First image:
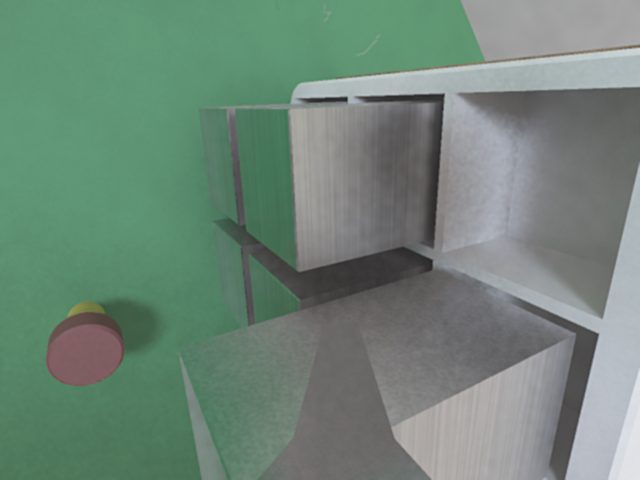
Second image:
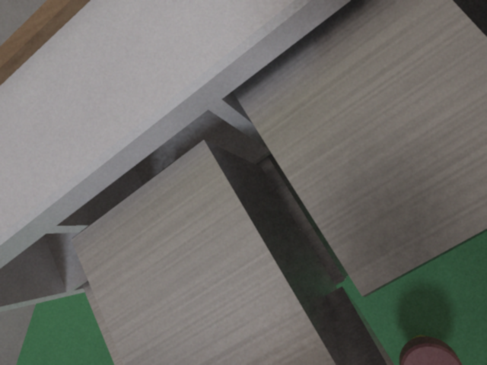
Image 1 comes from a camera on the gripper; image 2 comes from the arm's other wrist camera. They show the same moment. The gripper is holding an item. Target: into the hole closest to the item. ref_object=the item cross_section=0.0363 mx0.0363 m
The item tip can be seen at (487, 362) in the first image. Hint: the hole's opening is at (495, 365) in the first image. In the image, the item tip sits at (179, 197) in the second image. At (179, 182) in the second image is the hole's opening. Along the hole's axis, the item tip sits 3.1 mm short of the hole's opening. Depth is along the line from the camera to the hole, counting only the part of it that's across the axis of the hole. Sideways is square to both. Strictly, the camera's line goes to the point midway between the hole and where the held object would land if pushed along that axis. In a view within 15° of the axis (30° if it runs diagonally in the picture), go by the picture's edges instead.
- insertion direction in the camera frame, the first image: [0.88, -0.19, 0.45]
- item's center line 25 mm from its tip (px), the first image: (408, 400)
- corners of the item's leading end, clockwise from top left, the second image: (70, 238), (202, 138), (260, 166), (164, 233)
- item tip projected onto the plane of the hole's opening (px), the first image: (496, 358)
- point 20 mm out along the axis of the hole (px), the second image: (217, 253)
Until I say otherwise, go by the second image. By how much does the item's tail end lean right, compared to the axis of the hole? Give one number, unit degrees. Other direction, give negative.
0
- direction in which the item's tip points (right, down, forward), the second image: [-0.49, -0.82, 0.28]
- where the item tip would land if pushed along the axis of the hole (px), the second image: (173, 186)
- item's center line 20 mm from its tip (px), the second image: (217, 269)
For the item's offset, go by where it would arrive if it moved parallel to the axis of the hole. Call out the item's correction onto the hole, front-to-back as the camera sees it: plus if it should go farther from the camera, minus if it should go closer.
-1 mm
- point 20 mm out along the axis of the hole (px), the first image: (435, 394)
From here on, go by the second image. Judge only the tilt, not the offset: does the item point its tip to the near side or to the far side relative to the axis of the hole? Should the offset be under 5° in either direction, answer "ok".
ok
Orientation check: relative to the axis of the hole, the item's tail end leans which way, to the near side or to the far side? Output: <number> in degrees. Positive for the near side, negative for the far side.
0
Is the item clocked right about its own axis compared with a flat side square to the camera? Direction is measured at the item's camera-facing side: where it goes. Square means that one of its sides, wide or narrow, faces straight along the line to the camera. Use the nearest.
no
